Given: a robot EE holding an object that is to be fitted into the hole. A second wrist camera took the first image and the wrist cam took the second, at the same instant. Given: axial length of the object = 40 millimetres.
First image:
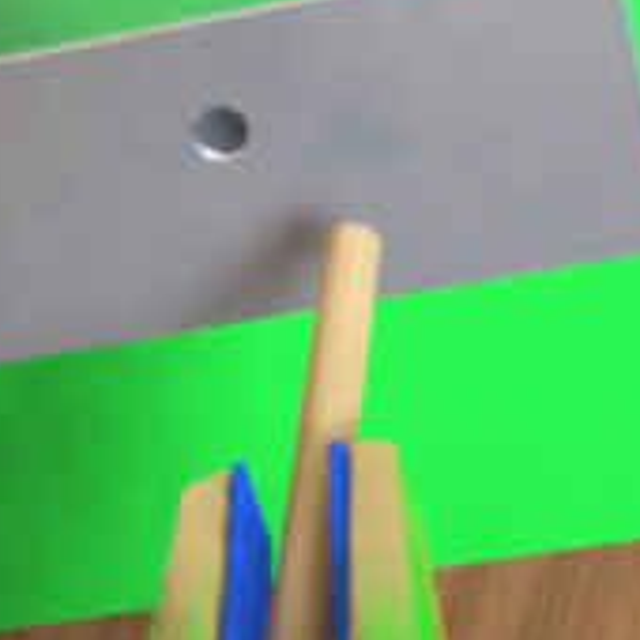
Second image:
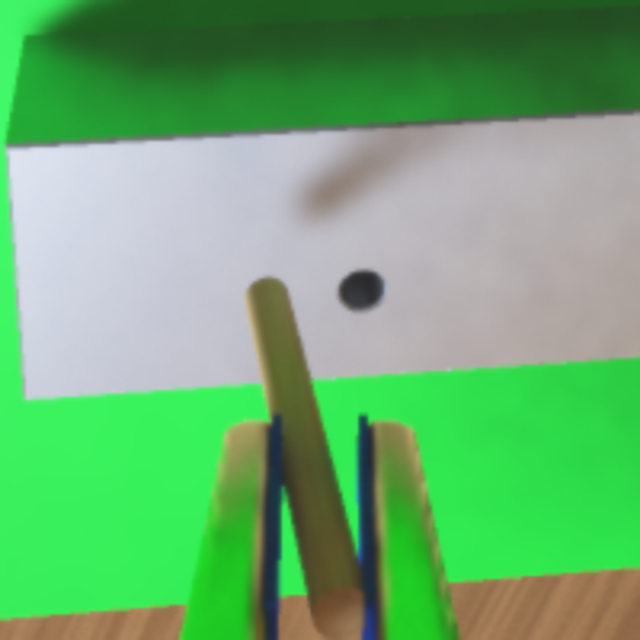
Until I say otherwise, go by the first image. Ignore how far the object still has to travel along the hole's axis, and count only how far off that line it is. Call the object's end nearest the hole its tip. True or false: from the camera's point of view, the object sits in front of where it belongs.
False
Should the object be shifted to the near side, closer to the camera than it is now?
Yes
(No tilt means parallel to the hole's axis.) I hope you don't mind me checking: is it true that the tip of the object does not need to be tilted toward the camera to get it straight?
Yes
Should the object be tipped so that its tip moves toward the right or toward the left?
Its tip should move toward the left.
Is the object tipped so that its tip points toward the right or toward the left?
Its tip points toward the right.
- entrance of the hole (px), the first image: (221, 133)
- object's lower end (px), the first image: (353, 243)
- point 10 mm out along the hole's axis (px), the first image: (205, 209)
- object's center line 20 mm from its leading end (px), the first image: (323, 458)
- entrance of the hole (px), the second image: (362, 291)
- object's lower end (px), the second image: (266, 297)
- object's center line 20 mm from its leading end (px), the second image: (298, 432)
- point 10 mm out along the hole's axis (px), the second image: (374, 359)
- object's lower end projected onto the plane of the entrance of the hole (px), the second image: (261, 241)
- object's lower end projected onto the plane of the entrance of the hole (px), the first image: (359, 178)
